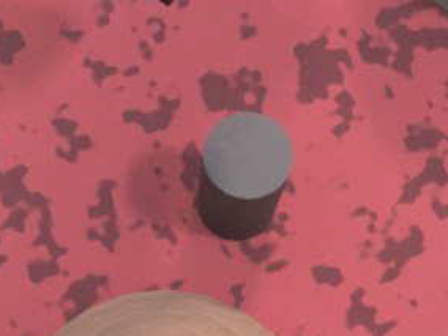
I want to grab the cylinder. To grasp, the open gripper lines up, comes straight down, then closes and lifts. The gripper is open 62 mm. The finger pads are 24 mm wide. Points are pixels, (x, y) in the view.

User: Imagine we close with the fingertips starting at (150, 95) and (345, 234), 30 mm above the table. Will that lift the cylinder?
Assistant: Yes.
